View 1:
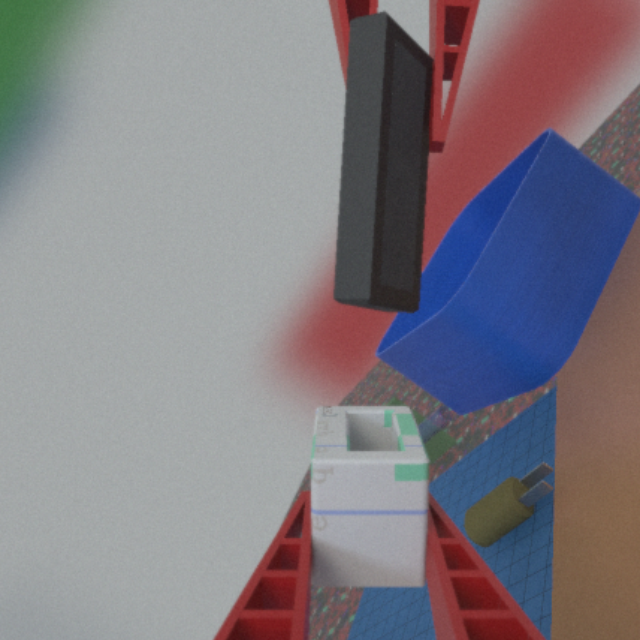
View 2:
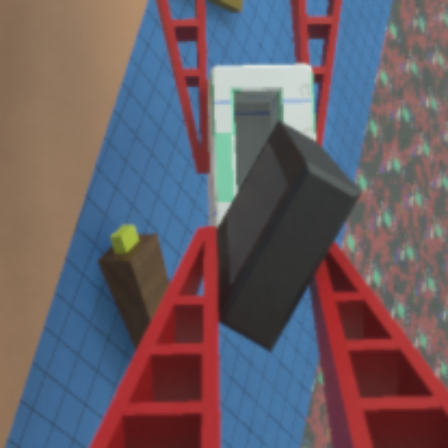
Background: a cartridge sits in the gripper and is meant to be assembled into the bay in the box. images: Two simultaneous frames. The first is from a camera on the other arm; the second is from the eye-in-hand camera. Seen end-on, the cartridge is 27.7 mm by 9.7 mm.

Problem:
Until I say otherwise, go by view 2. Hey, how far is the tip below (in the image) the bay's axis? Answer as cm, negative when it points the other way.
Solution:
1.0
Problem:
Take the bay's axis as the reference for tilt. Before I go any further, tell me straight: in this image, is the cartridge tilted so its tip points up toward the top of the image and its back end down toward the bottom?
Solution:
Yes
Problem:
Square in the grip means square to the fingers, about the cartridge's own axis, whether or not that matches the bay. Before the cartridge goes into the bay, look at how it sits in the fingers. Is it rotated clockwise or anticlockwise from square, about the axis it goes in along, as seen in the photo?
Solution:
It's rotated clockwise from square.
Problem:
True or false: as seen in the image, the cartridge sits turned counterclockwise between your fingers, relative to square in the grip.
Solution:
False
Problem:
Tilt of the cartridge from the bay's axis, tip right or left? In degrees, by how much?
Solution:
right, 3.1°
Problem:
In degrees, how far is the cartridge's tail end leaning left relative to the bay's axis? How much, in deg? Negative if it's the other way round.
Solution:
3.1
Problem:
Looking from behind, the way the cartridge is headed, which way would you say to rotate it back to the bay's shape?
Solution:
Counterclockwise.
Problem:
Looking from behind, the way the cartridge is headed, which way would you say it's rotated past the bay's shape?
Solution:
Clockwise.
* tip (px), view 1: [378, 308]
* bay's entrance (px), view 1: [372, 428]
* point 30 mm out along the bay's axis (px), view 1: [374, 306]
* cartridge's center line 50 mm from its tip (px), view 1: [390, 107]
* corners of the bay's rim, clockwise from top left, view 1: [348, 410], [392, 410], [402, 450], [350, 450]
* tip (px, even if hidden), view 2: [266, 185]
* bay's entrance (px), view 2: [258, 150]
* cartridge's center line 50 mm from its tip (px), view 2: [281, 234]
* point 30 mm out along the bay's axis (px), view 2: [272, 137]
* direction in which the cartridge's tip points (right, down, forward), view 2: [0.01, 0.00, 1.00]
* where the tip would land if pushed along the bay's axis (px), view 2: [254, 192]
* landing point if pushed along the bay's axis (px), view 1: [376, 416]
